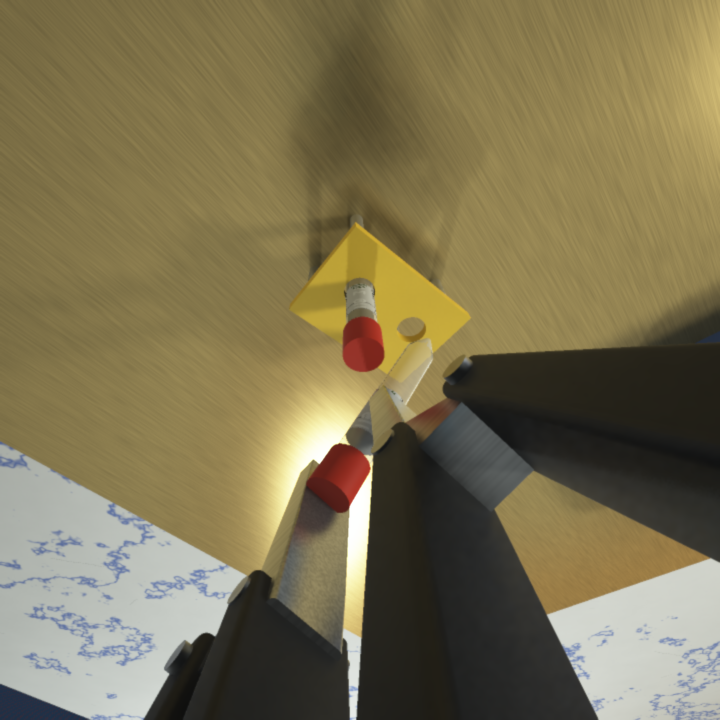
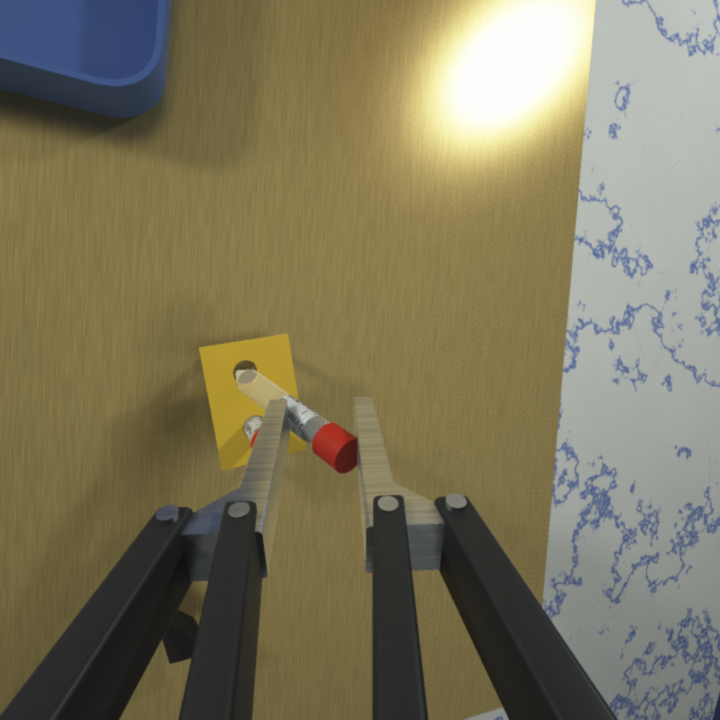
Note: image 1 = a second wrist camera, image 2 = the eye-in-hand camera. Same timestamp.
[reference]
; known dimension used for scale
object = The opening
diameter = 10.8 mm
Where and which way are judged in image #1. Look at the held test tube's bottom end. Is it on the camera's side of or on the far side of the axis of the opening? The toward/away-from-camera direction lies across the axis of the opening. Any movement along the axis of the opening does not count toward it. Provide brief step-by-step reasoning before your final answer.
Tip at (427, 340), opening at (411, 329)
Gap along the axis ≈ 11.1 mm
Pushed straight in, it lands at (422, 324)
Its miss has a component of 2.2 px towards the camera
Scale that way ≈ 2.31 px/mm
Offset = 2.2 / 2.31 = 1.0 mm
So: Camera's side
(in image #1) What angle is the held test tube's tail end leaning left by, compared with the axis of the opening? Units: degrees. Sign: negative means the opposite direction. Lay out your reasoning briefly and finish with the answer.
Tip at (427, 340)
50 mm back along its center line: (364, 437)
If it were straight, that would be at (459, 448)
The difference has a component of 89.1 px left
At about 3.91 px/mm, that's 89.1 / 3.91 = 22.8 mm
Its tail end leans asin(22.8 / 50) = 27° that way, so its tip points right
So: 27
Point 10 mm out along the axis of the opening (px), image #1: (415, 344)
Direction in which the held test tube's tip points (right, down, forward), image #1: [0.44, -0.54, 0.72]
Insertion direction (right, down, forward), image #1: [-0.03, -0.57, 0.82]
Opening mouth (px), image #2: (246, 372)
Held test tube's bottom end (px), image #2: (238, 373)
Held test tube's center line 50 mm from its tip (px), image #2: (310, 427)
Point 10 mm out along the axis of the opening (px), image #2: (249, 374)
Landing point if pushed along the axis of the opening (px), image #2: (235, 370)
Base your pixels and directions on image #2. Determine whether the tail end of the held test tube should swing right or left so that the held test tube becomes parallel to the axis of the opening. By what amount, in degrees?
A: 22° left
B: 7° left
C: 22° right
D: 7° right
A
